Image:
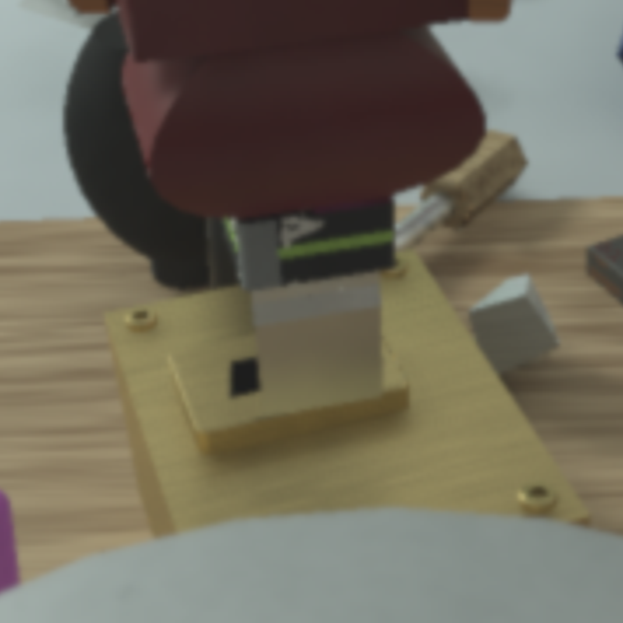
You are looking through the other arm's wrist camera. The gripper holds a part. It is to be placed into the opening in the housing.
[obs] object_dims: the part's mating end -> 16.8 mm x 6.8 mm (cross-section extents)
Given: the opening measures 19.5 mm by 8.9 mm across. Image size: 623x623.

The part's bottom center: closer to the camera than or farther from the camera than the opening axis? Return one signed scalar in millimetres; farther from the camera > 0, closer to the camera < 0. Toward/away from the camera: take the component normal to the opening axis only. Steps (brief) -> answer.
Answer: Bottom at [318, 393], opening at [286, 367]
Gap along the axis ≈ 9.4 mm
Pushed straight in, it lands at [323, 447]
Its miss has a component of 83.0 px closer to the camera
Scale that way ≈ 4.03 px/mm
Offset = 83.0 / 4.03 = 20.6 mm
=> -20.6
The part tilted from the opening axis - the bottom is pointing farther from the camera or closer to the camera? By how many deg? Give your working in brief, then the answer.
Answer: If it were straight, the part would be seen about 54° from end-on
It's seen about 55° from end-on
Its top leans 55 - 54 = 1° farther from the camera, so its bottom points closer to the camera
=> closer, 1°
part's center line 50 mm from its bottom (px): [294, 43]
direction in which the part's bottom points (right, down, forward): [0.02, 0.77, 0.64]
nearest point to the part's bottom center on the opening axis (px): [280, 315]
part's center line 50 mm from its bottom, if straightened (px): [286, 45]
